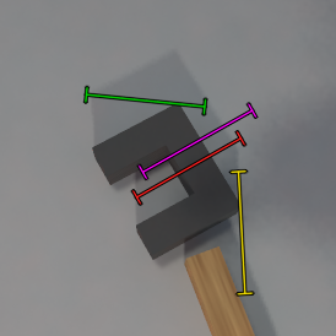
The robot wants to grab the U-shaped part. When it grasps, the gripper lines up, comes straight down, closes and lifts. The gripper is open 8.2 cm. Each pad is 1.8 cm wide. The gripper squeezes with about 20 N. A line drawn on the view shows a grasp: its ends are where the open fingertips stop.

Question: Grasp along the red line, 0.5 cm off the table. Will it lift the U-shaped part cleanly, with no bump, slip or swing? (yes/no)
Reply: yes
